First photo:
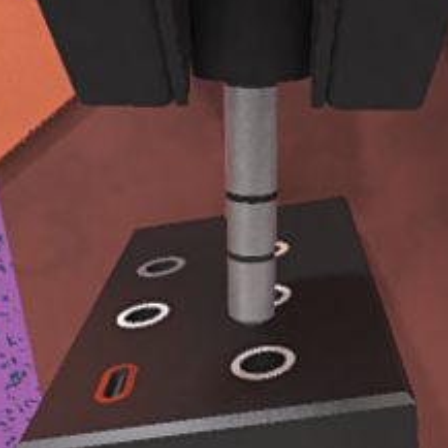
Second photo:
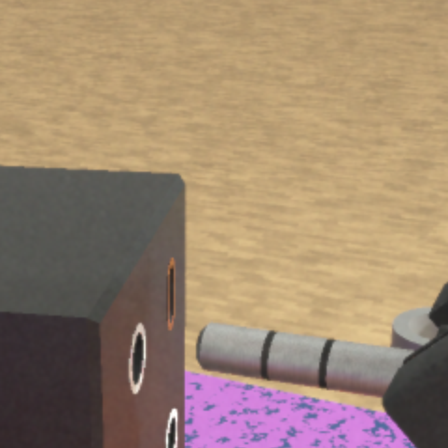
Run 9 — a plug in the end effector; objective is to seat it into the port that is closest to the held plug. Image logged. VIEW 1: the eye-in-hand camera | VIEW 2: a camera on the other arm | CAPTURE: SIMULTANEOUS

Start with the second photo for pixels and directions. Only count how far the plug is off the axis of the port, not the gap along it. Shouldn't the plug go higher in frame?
No
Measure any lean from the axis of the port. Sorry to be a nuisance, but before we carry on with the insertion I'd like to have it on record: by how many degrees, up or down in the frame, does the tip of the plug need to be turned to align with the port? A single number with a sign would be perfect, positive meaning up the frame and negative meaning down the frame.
-3.9°
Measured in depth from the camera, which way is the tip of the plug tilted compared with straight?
Away from the camera
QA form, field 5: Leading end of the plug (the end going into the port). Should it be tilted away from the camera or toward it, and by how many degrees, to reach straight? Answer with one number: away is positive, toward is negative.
-9.0°
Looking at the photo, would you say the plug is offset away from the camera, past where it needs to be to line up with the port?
No
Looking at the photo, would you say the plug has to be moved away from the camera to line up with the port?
Yes
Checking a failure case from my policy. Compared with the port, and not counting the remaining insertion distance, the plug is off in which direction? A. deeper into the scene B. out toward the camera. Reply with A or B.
B
